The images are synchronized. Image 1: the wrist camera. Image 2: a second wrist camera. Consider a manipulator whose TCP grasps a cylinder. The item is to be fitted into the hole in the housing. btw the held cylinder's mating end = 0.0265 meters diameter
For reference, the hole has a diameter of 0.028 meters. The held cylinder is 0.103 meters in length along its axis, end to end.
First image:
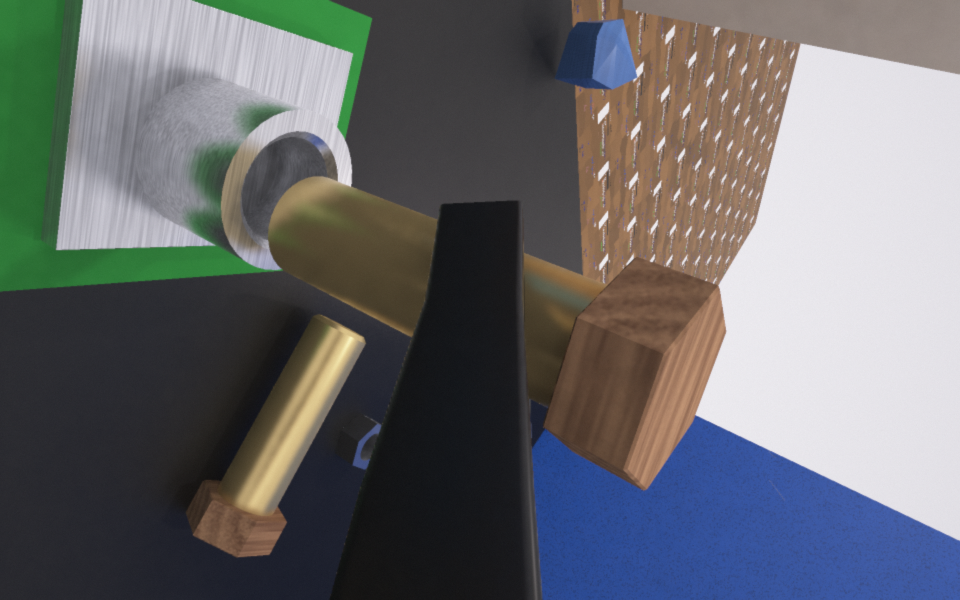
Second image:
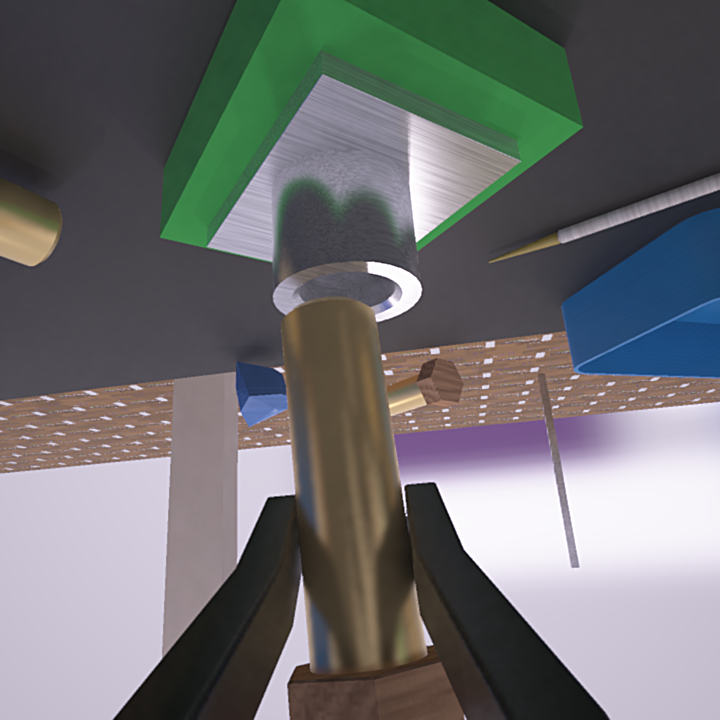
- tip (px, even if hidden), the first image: (306, 224)
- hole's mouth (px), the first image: (292, 192)
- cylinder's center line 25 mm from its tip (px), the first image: (374, 255)
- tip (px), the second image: (327, 315)
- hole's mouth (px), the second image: (347, 297)
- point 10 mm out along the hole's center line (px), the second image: (349, 330)
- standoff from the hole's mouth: 6.4 mm
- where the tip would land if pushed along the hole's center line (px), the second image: (326, 294)
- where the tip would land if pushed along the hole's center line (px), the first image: (290, 216)
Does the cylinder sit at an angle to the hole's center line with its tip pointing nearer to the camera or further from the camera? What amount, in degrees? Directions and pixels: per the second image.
2° further
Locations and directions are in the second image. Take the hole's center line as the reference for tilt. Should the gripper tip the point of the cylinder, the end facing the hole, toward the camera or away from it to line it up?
Toward the camera
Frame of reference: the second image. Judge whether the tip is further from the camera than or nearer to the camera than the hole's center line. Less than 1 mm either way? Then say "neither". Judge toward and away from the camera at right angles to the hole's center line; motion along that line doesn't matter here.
nearer
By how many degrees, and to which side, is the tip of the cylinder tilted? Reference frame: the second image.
4° to the left
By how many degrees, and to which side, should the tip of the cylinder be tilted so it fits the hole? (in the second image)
4° to the right
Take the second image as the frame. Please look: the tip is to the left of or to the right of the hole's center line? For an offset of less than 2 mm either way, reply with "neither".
left
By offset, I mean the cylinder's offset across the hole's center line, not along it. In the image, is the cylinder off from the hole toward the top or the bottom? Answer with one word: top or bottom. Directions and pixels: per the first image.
bottom
